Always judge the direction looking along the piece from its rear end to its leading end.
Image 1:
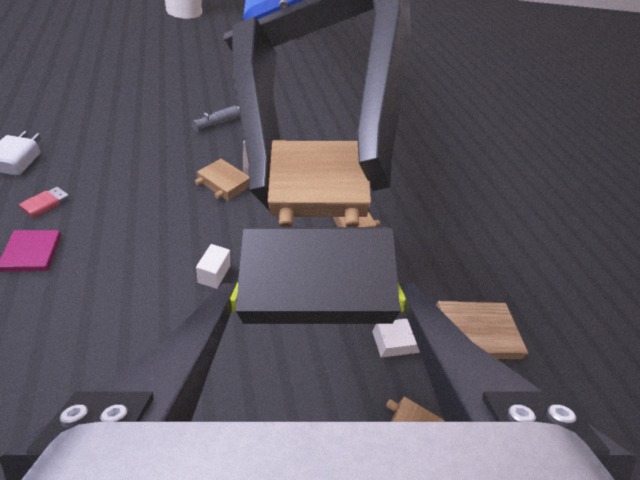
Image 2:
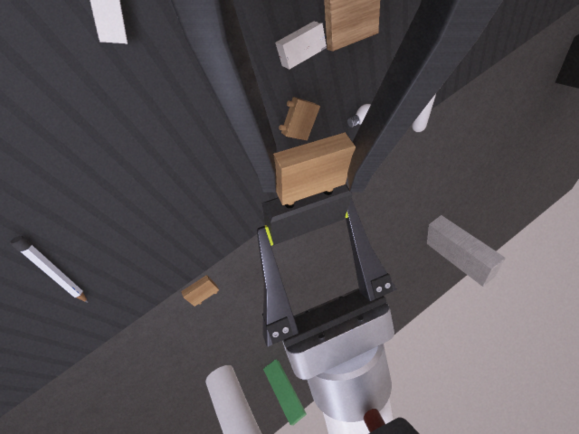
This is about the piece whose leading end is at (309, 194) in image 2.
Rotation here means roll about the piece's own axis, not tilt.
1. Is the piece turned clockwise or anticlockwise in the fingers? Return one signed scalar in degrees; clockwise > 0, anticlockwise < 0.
-22
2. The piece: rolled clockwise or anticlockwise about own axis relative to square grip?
anticlockwise
